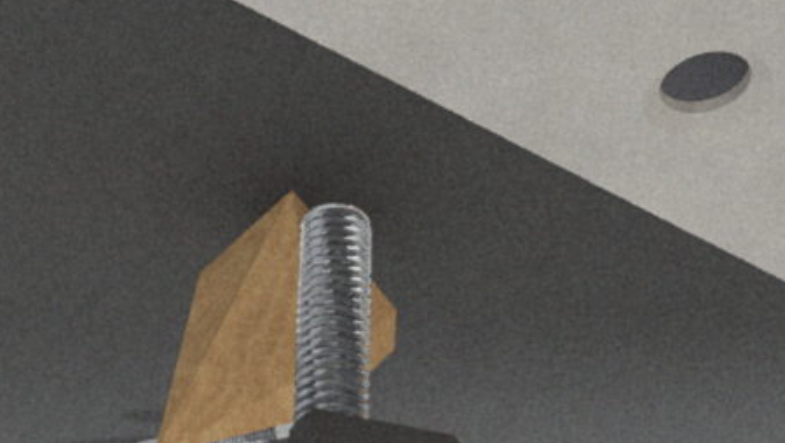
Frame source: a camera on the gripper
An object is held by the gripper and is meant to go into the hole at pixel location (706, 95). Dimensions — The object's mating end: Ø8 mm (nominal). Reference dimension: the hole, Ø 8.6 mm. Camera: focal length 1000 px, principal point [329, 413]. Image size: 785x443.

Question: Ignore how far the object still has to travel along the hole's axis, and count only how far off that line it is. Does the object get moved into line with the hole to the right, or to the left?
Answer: right
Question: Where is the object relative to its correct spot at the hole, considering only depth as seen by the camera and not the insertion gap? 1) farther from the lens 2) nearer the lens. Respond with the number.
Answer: 1
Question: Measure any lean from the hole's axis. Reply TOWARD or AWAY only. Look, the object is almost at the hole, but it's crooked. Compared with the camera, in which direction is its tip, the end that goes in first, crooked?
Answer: AWAY
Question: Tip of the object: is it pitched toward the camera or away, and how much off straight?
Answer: Away, 2°
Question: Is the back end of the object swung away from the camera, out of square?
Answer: No
